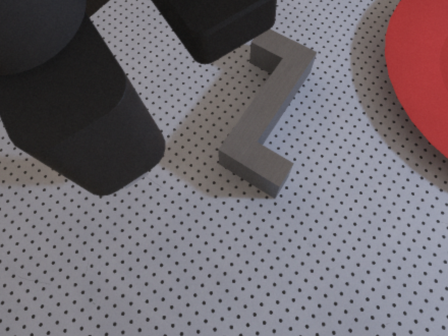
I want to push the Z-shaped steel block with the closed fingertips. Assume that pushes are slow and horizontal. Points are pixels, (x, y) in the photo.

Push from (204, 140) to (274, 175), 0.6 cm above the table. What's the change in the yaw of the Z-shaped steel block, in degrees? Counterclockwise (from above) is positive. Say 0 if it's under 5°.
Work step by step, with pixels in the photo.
In the photo, it goes mostly right.
The center of mass is at (268, 107). Projected to the push's height, it's at (267, 112).
The push's line passes below the center of mass.
Pushing right, below the center of mass, turns it counterclockwise.
Answer: 35
